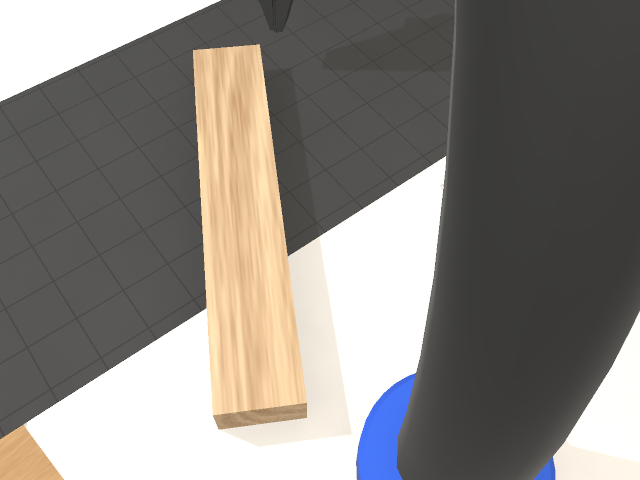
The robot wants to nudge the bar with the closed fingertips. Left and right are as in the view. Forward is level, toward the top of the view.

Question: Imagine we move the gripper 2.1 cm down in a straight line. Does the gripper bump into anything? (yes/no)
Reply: no
